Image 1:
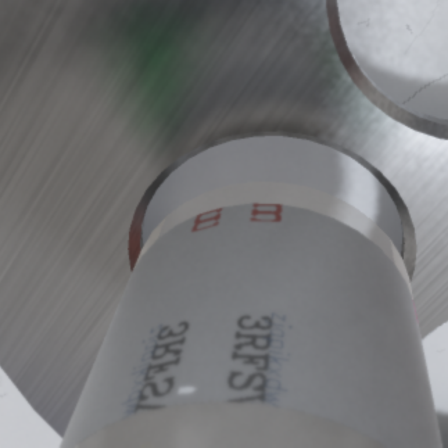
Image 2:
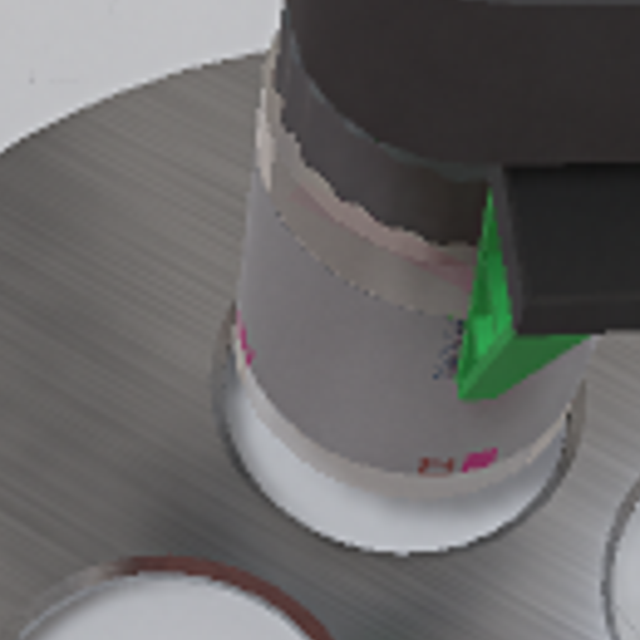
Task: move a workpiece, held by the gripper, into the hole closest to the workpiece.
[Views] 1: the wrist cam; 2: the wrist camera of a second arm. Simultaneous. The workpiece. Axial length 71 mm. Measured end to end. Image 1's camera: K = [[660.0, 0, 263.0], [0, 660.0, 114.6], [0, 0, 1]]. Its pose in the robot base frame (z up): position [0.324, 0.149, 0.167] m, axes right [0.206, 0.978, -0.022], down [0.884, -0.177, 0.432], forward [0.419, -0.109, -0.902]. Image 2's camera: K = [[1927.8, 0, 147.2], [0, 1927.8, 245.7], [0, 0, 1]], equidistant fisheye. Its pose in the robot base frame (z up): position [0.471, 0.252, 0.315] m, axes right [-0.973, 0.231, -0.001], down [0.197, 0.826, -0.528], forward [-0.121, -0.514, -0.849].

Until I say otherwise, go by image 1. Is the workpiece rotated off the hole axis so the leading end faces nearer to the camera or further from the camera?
Further
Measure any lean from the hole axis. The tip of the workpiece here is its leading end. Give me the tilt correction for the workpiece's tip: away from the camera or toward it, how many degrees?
Toward the camera, 2°
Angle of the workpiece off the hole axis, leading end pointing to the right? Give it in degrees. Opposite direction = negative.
3
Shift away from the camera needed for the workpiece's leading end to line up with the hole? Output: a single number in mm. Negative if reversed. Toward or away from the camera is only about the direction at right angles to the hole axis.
0
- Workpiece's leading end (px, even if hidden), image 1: (271, 295)
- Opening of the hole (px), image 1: (271, 259)
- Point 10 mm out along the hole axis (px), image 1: (271, 293)
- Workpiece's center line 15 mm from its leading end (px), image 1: (265, 355)
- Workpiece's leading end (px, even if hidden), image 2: (406, 351)
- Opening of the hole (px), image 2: (399, 384)
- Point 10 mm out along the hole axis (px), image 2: (407, 352)
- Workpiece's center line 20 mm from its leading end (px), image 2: (425, 273)
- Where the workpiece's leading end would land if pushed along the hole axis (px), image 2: (398, 384)
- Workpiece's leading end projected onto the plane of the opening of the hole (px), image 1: (271, 260)
